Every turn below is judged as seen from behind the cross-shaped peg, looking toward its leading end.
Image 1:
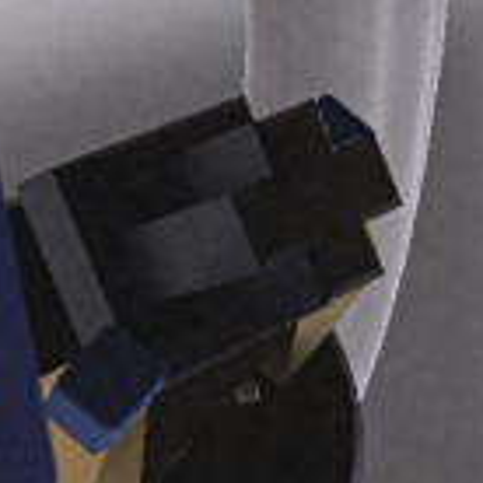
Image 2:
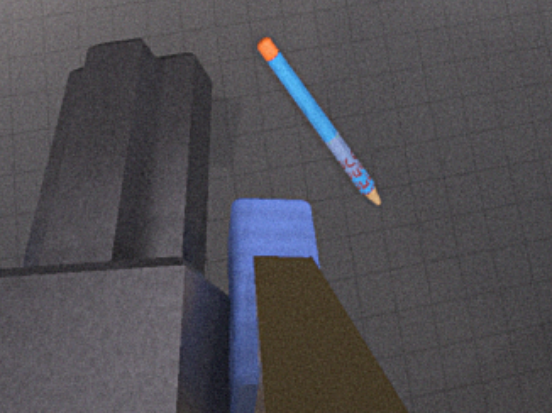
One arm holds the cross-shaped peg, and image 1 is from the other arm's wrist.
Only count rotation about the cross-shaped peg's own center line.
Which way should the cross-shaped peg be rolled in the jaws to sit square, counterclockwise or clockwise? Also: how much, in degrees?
Clockwise, 20°
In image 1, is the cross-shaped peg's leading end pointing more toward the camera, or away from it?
Toward
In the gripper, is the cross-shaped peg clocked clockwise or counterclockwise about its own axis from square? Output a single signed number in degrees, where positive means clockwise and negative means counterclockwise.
-20
